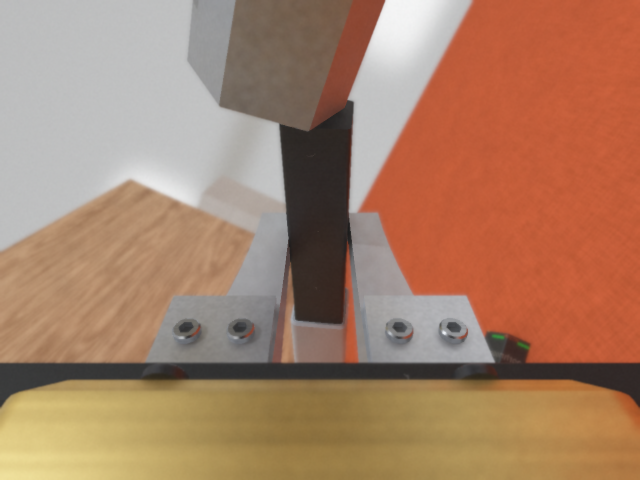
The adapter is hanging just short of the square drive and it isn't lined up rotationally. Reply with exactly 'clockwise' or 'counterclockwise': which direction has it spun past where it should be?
counterclockwise

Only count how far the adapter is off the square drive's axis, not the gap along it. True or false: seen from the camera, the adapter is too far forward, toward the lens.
False

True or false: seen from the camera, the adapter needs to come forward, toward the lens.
True

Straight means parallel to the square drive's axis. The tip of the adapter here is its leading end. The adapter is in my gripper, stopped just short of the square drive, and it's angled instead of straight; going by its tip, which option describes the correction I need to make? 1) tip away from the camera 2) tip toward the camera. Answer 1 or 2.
2

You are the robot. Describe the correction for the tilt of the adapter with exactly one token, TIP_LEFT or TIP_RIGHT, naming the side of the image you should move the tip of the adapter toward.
TIP_RIGHT

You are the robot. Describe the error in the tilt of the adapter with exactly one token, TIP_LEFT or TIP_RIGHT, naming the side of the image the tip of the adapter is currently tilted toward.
TIP_LEFT

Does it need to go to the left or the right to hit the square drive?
right

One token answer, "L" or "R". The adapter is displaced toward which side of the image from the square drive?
L

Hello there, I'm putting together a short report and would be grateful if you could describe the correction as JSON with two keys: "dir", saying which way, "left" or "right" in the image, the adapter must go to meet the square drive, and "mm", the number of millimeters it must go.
{"dir": "right", "mm": 8.6}
